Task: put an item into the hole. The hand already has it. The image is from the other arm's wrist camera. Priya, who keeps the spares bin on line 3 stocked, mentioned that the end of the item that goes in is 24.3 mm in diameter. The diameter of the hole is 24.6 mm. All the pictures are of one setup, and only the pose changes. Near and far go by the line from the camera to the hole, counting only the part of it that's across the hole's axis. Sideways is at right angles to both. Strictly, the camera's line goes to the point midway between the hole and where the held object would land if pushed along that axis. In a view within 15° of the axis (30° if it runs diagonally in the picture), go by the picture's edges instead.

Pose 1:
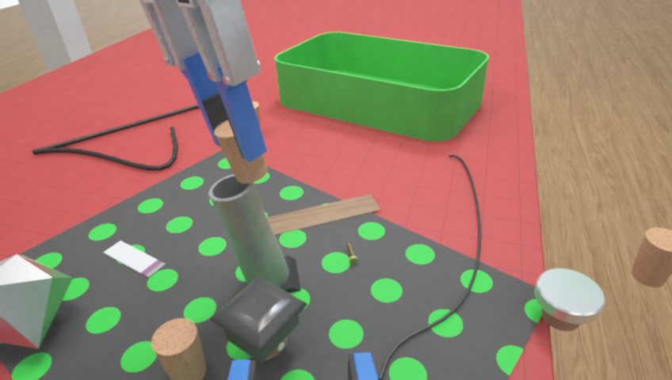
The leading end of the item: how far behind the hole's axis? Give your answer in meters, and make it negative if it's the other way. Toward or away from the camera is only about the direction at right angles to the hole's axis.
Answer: 0.0055
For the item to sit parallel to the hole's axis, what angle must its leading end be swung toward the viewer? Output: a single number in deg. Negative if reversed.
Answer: 0
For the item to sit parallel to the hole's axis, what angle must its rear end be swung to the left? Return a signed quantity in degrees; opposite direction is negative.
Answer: 0
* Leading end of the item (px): (252,174)
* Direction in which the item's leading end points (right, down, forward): [0.19, 0.79, 0.59]

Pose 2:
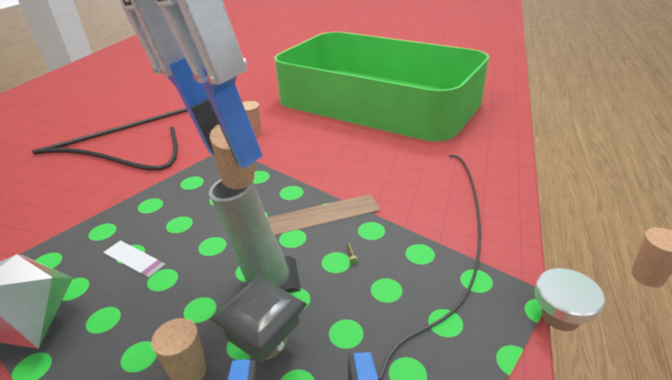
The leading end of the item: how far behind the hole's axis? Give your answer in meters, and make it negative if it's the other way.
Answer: 0.0021
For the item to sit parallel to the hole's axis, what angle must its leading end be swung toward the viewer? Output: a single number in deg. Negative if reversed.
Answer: 16
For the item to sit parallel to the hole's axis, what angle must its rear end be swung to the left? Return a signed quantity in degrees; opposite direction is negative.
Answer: 9
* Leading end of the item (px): (238,177)
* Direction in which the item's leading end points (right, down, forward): [-0.06, 0.67, 0.74]

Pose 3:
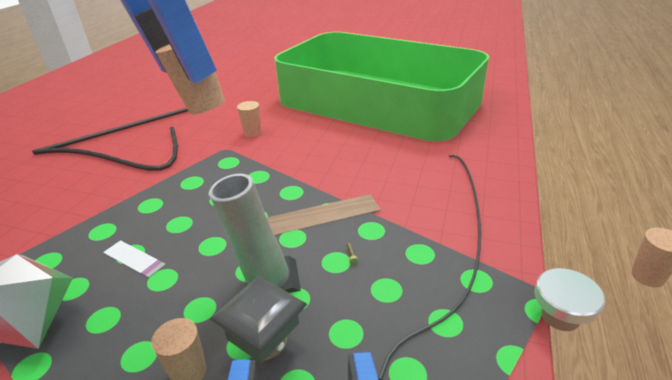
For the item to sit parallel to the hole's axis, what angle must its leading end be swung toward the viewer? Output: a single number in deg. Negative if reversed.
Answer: -7
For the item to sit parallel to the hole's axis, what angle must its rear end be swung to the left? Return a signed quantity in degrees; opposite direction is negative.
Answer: -3
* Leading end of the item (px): (207,106)
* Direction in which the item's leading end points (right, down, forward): [0.27, 0.82, 0.50]

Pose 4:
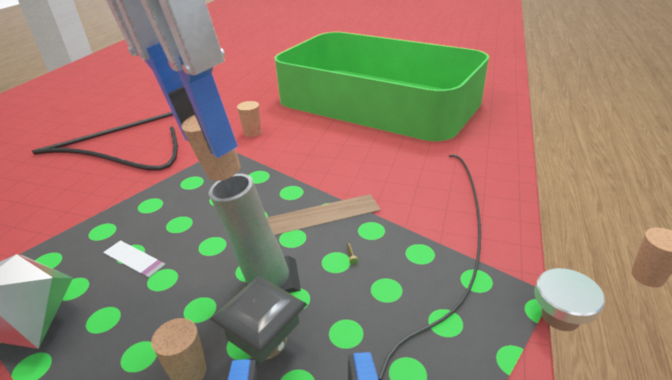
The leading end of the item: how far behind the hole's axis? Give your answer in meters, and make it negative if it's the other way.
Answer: 0.0000
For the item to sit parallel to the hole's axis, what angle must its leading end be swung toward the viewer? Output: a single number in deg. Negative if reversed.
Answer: 0
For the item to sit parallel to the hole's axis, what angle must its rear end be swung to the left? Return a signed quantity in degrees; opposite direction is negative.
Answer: 0
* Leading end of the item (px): (224,170)
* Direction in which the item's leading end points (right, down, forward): [0.19, 0.79, 0.59]

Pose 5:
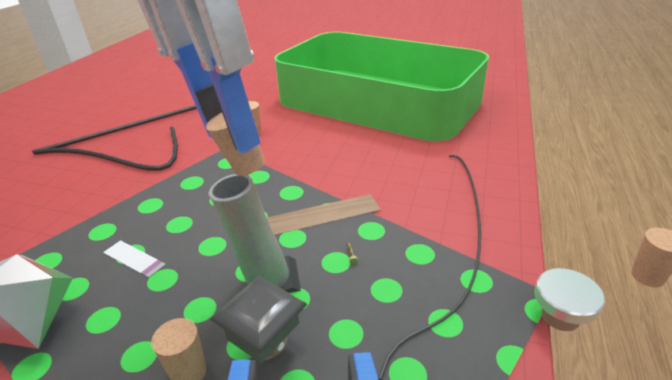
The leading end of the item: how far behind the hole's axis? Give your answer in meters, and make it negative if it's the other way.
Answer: 0.0068
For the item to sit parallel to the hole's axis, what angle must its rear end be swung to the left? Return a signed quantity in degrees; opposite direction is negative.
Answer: -6
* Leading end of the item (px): (249,165)
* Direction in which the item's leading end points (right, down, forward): [0.30, 0.76, 0.58]

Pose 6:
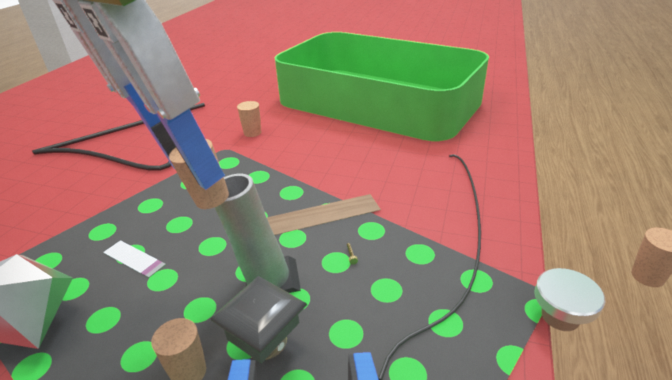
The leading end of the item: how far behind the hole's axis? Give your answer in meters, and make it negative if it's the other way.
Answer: -0.0050
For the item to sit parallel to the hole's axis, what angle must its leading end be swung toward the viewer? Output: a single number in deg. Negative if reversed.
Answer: 0
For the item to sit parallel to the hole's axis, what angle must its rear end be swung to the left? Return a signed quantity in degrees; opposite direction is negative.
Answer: 0
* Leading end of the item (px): (212,198)
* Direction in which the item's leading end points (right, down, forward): [0.18, 0.78, 0.59]

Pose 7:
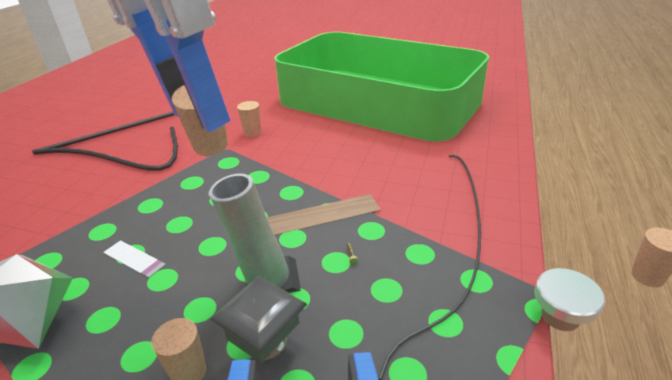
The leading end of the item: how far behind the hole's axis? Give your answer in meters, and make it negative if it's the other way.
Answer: 0.0036
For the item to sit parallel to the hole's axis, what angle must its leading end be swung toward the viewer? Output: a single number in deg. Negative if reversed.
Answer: 14
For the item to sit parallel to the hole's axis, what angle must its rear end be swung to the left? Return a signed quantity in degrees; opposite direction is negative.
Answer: 4
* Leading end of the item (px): (210,144)
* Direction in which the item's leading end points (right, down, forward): [0.02, 0.67, 0.74]

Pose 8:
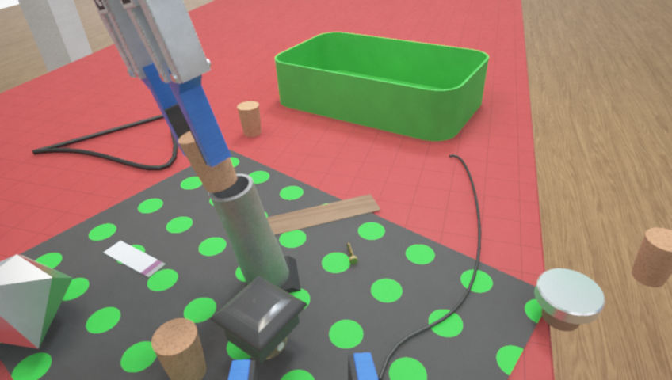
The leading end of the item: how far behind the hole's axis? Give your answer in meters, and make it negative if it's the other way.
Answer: 0.0034
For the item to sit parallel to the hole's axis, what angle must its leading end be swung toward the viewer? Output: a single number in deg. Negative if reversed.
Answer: -7
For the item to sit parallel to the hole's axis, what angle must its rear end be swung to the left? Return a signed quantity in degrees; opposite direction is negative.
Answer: -2
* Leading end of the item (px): (221,183)
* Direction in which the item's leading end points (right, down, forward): [0.26, 0.83, 0.50]
